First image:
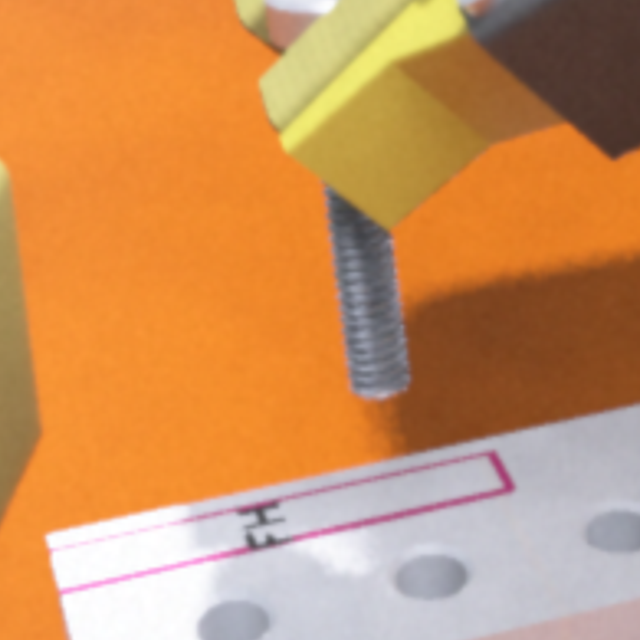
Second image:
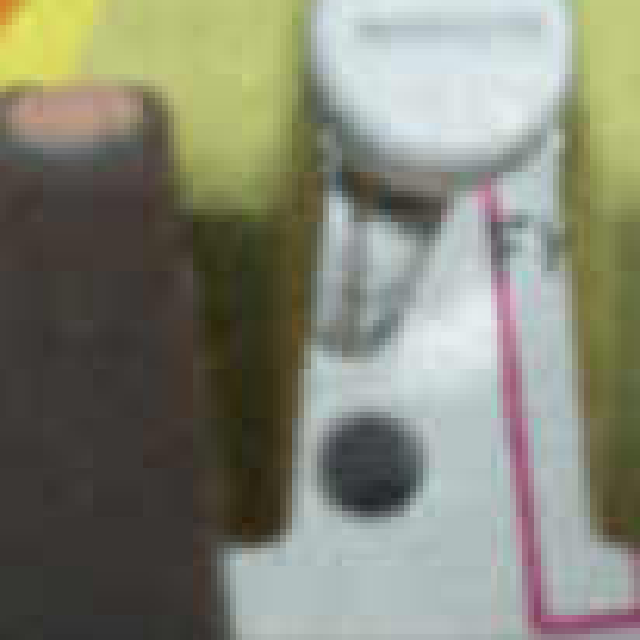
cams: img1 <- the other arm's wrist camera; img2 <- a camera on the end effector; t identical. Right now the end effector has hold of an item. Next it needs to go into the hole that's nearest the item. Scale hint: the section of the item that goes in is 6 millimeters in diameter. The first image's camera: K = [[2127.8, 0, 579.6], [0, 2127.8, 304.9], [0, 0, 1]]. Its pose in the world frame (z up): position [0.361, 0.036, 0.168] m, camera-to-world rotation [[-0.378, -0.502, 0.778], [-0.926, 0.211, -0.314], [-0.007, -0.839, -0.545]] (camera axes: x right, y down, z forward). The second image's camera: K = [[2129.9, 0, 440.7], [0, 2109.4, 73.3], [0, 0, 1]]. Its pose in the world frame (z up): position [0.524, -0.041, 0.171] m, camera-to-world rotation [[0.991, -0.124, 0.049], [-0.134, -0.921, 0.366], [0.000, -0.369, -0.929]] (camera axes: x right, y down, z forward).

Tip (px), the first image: x=380, y=385
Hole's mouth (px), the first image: x=431, y=571
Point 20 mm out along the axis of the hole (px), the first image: x=422, y=413
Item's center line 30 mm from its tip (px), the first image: x=341, y=90
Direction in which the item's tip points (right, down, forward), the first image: [0.07, 0.90, 0.43]
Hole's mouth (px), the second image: x=372, y=463
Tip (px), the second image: x=350, y=313
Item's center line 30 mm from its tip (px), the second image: x=417, y=121
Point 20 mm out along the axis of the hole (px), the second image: x=362, y=397
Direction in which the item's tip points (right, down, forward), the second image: [-0.14, 0.40, 0.91]
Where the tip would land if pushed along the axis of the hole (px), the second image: x=364, y=406
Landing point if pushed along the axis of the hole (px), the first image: x=394, y=581
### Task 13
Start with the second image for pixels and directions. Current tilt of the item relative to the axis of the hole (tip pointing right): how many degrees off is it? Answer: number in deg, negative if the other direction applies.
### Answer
-8
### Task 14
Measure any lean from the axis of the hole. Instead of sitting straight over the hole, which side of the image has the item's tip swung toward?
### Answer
Left
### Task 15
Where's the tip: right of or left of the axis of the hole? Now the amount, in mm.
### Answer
Left, 1 mm
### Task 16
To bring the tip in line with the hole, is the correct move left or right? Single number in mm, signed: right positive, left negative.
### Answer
1
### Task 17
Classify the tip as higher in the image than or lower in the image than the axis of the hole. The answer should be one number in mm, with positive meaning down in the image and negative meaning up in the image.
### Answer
-4
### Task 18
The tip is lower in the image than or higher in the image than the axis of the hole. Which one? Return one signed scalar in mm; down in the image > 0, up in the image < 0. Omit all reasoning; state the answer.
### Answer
-4
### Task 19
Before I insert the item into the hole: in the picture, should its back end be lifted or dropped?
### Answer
Dropped
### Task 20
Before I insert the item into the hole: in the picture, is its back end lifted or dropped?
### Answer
Lifted
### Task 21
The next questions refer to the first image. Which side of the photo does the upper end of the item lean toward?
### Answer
The left.
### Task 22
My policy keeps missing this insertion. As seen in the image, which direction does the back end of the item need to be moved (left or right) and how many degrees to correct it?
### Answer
Right, 3 degrees
